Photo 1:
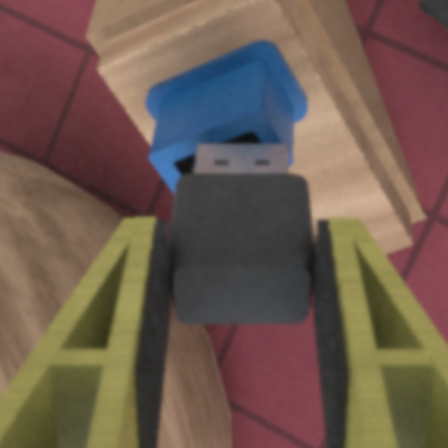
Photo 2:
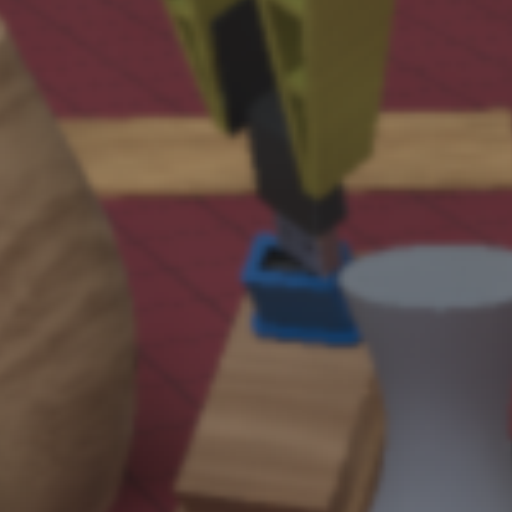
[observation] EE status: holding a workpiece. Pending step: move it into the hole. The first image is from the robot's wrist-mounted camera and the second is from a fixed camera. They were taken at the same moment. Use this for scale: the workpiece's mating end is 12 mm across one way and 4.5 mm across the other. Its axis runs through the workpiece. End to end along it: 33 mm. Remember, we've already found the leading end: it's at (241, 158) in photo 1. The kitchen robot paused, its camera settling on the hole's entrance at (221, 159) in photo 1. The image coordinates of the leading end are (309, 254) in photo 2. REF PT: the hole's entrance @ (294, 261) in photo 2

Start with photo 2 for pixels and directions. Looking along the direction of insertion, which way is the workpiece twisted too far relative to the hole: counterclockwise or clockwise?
clockwise

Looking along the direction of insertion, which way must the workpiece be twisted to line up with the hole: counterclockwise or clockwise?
counterclockwise

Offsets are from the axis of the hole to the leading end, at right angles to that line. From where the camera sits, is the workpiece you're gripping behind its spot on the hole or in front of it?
In front

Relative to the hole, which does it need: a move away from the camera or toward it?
away

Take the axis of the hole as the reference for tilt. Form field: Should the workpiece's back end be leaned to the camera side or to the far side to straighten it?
The back end should be leaned 2° to the camera side.

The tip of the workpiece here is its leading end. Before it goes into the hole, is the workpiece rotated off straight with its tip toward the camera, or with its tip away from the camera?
It's rotated with its tip toward the camera.

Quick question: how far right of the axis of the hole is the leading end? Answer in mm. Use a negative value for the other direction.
3

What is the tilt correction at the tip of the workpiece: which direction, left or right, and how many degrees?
Right, 10°

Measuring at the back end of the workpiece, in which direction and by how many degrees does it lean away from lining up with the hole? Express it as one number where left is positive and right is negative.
-10°
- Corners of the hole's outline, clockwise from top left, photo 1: (171, 162), (253, 129), (270, 157), (190, 188)
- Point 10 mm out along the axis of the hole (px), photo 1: (216, 206)
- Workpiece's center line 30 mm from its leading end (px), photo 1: (241, 280)
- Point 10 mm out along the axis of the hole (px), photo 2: (278, 226)
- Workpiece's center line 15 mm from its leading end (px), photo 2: (300, 193)
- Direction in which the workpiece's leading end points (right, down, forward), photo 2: [0.11, 0.83, 0.55]
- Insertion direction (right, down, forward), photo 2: [0.26, 0.75, 0.60]
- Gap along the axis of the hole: 2 mm
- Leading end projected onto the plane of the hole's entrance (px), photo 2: (313, 261)
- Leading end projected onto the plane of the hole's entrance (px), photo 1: (242, 149)
